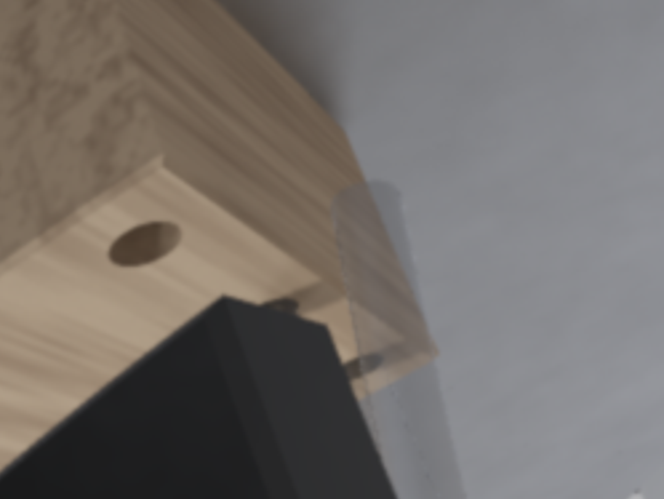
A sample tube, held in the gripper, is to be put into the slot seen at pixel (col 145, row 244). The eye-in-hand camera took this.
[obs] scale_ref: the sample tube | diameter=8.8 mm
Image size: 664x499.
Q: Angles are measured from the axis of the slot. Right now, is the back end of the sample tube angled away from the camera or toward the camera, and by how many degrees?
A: Away from the camera, 5 degrees

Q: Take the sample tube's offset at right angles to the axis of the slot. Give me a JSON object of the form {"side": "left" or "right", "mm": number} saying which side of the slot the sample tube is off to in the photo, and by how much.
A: {"side": "right", "mm": 27.6}

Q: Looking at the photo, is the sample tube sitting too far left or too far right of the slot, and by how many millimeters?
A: Too far right, 27.6 mm

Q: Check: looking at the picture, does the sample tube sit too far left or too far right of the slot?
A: Too far right

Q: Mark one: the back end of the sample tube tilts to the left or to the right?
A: left

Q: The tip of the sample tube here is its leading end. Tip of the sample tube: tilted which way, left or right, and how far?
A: 10° to the right

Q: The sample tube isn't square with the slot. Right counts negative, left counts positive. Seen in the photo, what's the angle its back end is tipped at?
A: 10°
